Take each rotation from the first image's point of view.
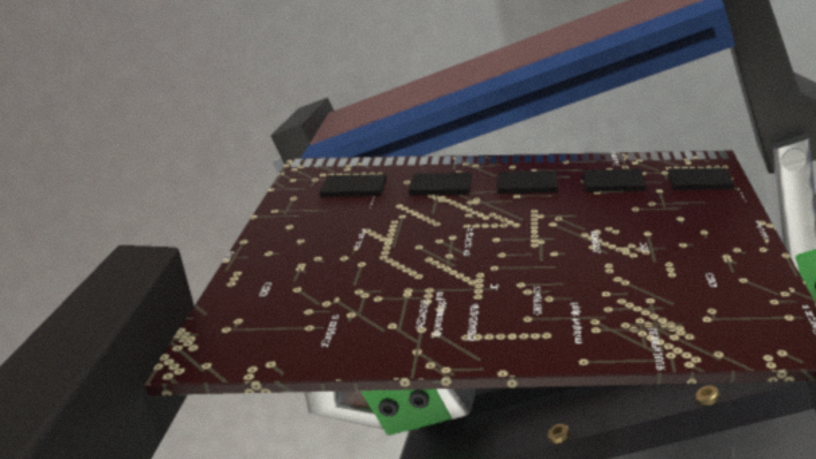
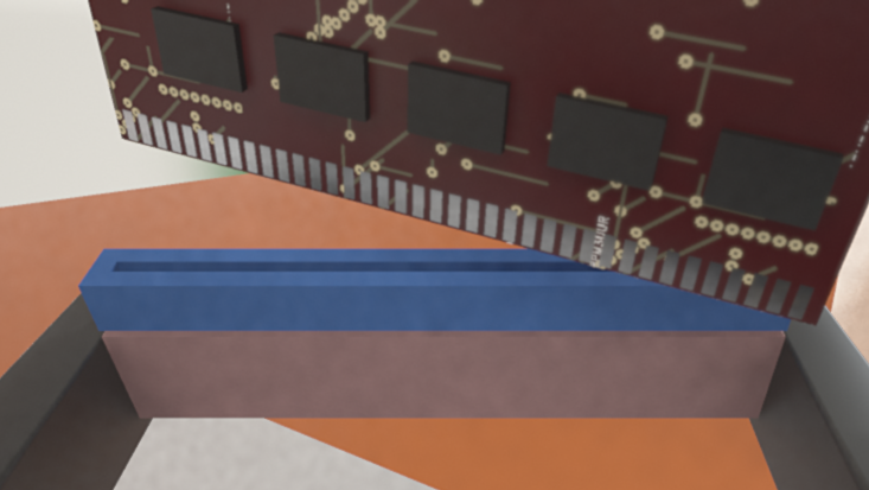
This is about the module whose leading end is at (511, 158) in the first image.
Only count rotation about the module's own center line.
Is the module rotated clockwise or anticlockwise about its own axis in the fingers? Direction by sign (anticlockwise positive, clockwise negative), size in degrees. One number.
2

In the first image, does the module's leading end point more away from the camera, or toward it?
Away

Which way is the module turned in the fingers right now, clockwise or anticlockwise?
Anticlockwise
